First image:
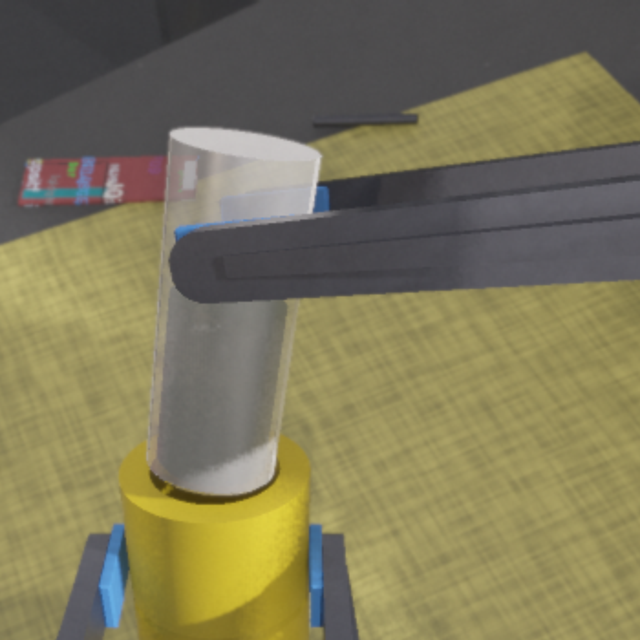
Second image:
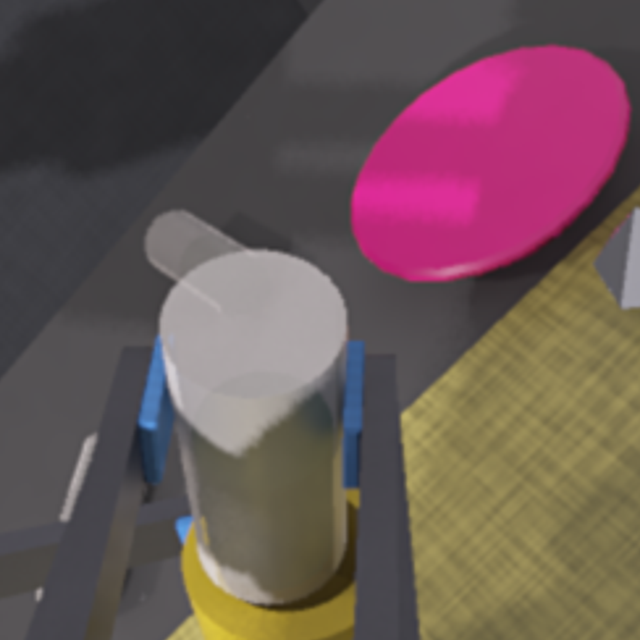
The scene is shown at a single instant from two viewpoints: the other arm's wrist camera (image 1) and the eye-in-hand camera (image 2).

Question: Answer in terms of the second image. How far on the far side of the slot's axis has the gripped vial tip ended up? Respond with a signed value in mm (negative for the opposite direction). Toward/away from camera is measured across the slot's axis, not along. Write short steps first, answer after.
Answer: The second image: tip at (272, 539), slot at (293, 546)
The first image: tip at (210, 467), slot at (215, 468)
Let g be the gap along the axis, d the offset away from the second image's camera, and s the offset to the right in the second image
s ≈ -2.8 mm
In the second image it looks 1.7 mm out along the axis: 0.6 g + 0.8 d + 0.01 s = 1.7
In the first image it looks 0.2 mm out along the axis: 0.85 g + 0.02 d + 0.52 s = 0.2
Solving: g = 1.9 mm, d = 0.7 mm
=> 0.7

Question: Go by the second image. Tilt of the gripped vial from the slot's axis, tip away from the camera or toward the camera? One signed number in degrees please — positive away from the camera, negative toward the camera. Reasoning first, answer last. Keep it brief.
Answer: If it were straight, the gripped vial would be seen about 37° from end-on
It's seen about 29° from end-on
Its rear end leans 37 - 29 = 8° toward the camera, so its tip points away from the camera
=> 8

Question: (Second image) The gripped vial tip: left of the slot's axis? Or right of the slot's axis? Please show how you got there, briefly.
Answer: Tip at (272, 539), slot at (293, 546)
Gap along the axis ≈ 2.0 mm
Pushed straight in, it lands at (274, 547)
Its miss has a component of 19.2 px left
Scale that way ≈ 6.75 px/mm
Offset = 19.2 / 6.75 = 2.8 mm
=> left
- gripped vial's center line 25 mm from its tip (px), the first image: (225, 327)
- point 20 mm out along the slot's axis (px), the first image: (209, 364)
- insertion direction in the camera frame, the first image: [0.00, 0.82, 0.57]
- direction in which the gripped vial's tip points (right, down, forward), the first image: [-0.14, 0.86, 0.50]
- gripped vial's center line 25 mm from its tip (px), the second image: (264, 448)
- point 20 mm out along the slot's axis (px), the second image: (274, 462)
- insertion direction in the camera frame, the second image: [0.09, 0.68, 0.73]
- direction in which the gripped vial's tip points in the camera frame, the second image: [-0.02, 0.59, 0.81]
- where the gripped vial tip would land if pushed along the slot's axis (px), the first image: (210, 477)

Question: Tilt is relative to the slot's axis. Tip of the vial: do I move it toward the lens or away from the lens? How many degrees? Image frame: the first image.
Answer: Away from the lens, 4°

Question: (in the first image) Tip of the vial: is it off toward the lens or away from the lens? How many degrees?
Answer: Toward the lens, 4°
